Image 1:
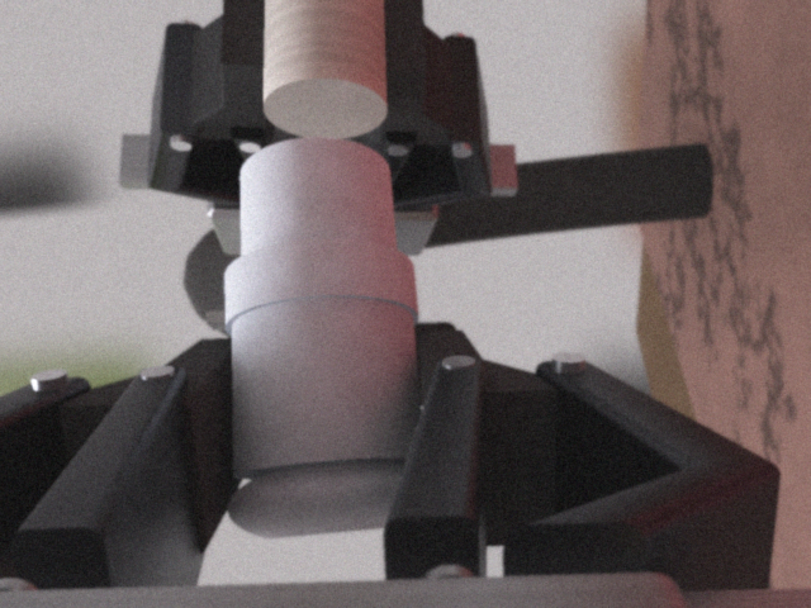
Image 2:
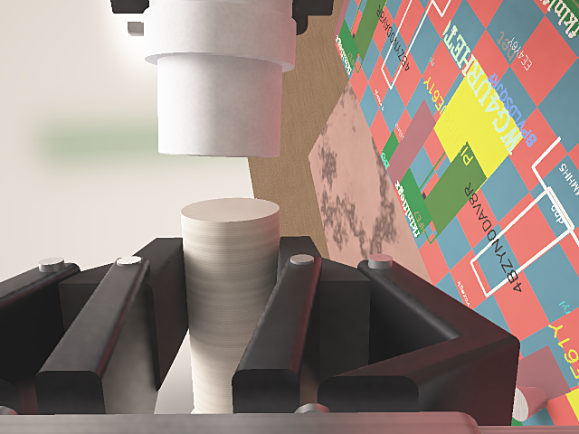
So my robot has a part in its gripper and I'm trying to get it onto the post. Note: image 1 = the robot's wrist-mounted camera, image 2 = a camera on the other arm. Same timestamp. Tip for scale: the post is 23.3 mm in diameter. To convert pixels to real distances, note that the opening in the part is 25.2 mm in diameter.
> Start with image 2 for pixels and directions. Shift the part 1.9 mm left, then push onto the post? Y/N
No. That move goes the wrong way. Tilt the part's back end 3 degrees left and 5 degrees to the near side, pivoting on its leading end. Shift the part 1.9 mm right. Then slide it straight on.
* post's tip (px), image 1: (325, 111)
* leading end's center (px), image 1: (316, 176)
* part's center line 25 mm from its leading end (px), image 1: (322, 303)
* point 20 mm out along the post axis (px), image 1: (326, 210)
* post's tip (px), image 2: (230, 208)
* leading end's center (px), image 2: (220, 154)
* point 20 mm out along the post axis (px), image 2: (227, 123)
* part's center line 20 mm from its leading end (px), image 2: (221, 64)
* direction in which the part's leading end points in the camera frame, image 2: [-0.04, 0.99, 0.17]
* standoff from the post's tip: 13.1 mm
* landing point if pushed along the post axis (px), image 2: (222, 209)
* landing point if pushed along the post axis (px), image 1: (316, 112)

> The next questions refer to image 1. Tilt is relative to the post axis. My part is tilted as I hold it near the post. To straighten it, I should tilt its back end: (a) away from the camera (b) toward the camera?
a

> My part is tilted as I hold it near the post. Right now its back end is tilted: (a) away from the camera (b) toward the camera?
b
